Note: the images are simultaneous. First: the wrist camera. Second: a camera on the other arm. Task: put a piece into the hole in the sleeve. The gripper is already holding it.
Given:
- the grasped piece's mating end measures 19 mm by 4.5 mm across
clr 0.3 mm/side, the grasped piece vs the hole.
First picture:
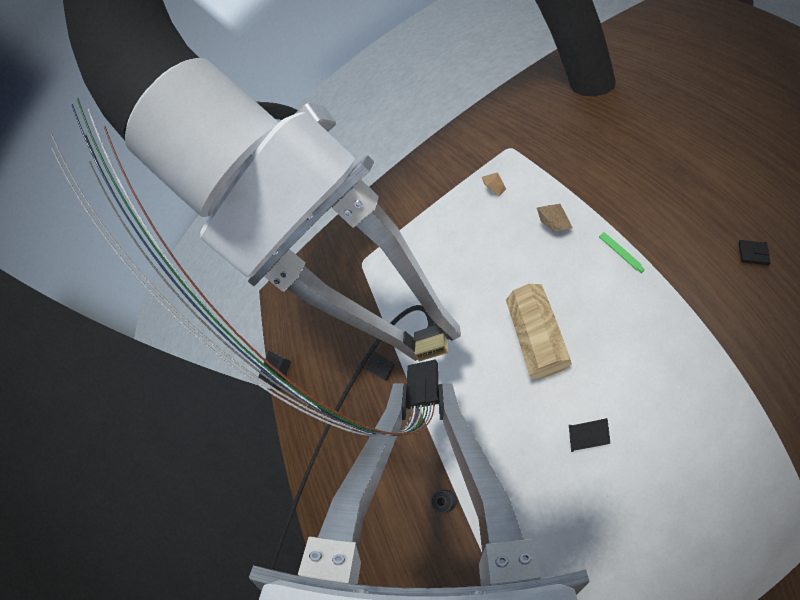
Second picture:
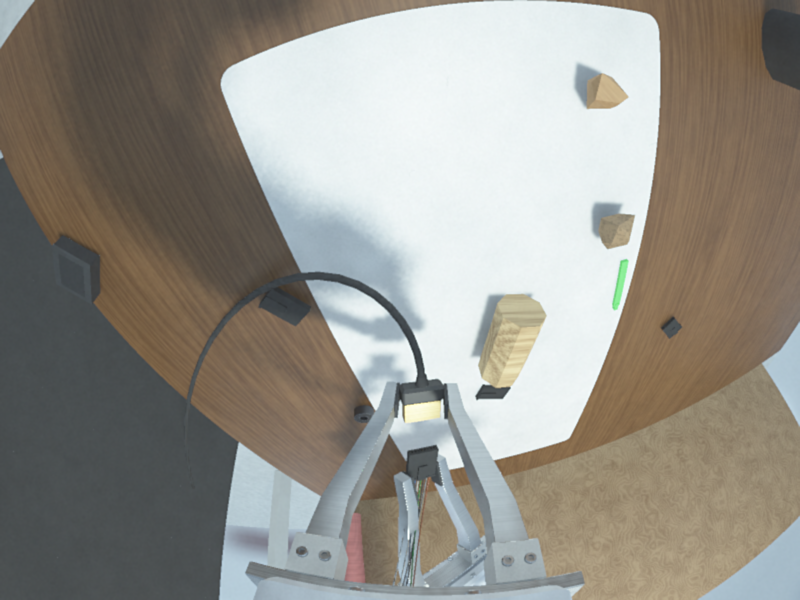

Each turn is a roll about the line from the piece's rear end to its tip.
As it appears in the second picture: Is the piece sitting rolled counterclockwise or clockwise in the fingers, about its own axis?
Clockwise

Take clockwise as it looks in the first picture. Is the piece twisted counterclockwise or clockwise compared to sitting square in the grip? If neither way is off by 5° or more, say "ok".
Counterclockwise

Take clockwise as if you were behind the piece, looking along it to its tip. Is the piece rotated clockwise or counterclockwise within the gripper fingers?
Counterclockwise

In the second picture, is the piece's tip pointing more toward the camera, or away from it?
Toward

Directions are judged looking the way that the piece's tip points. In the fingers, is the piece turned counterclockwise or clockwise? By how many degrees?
21° counterclockwise
